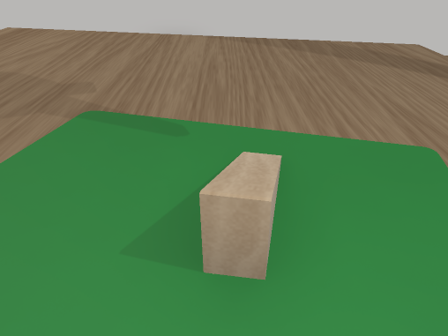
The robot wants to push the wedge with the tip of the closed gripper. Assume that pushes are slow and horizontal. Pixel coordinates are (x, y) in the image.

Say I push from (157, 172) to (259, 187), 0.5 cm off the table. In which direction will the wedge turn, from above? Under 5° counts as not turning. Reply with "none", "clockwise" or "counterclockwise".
clockwise
